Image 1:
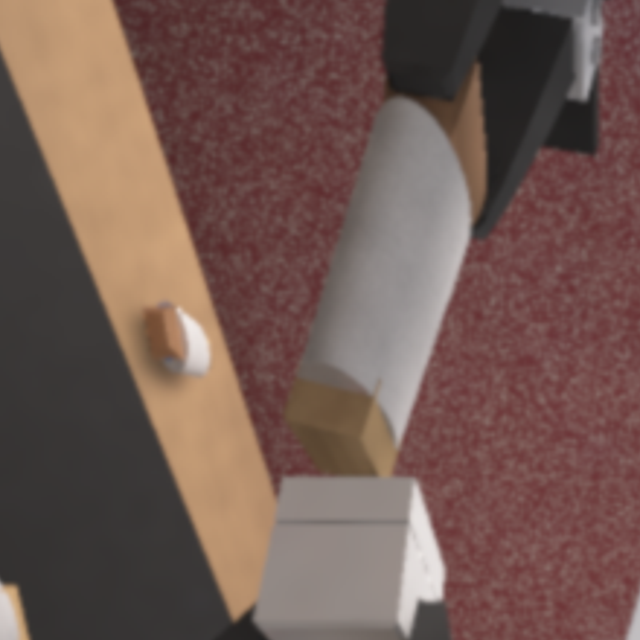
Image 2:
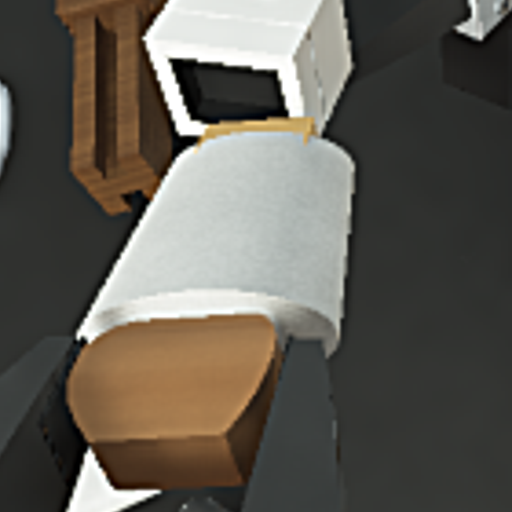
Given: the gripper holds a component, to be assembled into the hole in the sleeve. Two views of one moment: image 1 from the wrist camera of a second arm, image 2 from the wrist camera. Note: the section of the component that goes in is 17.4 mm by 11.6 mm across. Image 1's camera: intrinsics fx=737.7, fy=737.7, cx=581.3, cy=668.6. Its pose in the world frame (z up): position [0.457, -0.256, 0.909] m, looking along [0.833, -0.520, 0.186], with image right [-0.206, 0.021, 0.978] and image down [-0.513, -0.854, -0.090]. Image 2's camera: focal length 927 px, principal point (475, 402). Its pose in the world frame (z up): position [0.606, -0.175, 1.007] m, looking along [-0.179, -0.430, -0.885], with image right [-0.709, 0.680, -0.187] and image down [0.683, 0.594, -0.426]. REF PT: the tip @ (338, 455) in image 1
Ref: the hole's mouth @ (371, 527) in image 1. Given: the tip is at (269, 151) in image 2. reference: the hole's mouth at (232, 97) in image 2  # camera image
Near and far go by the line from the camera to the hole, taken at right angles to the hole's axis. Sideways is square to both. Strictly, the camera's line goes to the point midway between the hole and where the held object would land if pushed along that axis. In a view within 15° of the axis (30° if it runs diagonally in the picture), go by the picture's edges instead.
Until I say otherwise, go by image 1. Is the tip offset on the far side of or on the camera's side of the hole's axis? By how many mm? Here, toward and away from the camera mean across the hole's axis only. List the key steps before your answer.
Image 1: tip at (338, 455), hole at (371, 527)
Image 2: tip at (269, 151), hole at (232, 97)
Let g be the gap along the axis, d the offset away from image 1's camera, and s the offset to the right in image 1
s ≈ -6.4 mm
In image 1 it looks 9.8 mm out along the axis: 0.83 g - 0.56 d - 0.02 s = 9.8
In image 2 it looks 4.3 mm out along the axis: 0.73 g + 0.56 d - 0.39 s = 4.3
Solving: g = 7.4 mm, d = -6.4 mm
Final answer: 6.4 mm to the camera's side
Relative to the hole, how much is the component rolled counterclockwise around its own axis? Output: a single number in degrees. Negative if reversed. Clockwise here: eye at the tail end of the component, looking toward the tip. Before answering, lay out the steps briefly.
Across its tip, its midline runs from (302, 447) to (373, 464)
Matched to the hole, that would run from (304, 448) to (372, 463)
So it's rolled about 5° counterclockwise
Final answer: 5
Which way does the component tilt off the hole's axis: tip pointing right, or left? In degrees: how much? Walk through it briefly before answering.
Tip at (338, 455)
50 mm back along its center line: (425, 184)
If it were straight, that would be at (375, 236)
The difference has a component of 41.8 px right
At about 6.19 px/mm, that's 41.8 / 6.19 = 6.8 mm
Its tail end leans asin(6.8 / 50) = 8° that way, so its tip points left
Final answer: 8° left
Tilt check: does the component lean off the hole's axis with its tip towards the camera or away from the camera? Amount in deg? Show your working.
Tip at (338, 455)
50 mm back along its center line: (425, 184)
If it were straight, that would be at (375, 236)
The difference has a component of 76.8 px towards the camera
At about 5.34 px/mm, that's 76.8 / 5.34 = 14.4 mm
Its tail end leans asin(14.4 / 50) = 17° that way, so its tip points away from the camera
Final answer: 17° away
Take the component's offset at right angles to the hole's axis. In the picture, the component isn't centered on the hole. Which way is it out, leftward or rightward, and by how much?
Leftward, 6.4 mm
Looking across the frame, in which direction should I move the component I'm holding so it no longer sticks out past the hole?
To the right.
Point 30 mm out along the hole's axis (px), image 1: (391, 385)
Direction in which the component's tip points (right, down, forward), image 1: [-0.23, 0.95, -0.19]
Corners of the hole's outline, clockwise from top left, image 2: (166, 55), (278, 70), (294, 136), (189, 122)
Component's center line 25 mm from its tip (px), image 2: (241, 238)
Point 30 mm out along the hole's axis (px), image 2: (159, 228)
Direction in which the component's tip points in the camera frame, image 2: [0.00, -0.69, 0.72]
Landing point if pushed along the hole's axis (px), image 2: (283, 121)
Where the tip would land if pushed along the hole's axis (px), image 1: (331, 495)
